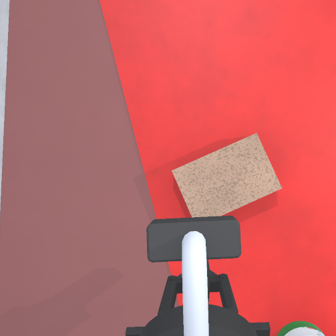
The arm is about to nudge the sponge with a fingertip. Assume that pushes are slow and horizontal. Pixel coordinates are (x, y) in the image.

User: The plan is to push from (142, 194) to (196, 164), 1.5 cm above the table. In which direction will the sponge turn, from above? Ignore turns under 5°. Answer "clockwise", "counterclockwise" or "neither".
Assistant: clockwise
